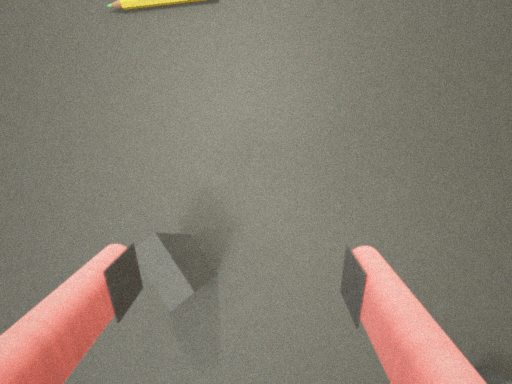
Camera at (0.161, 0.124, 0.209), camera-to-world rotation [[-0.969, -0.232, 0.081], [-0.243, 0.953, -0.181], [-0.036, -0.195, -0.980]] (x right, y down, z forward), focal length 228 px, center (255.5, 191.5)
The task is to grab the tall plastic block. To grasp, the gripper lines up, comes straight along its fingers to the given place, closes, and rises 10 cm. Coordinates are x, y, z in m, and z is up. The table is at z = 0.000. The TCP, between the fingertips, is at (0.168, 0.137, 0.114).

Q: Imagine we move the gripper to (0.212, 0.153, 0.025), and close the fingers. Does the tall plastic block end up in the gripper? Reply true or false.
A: true
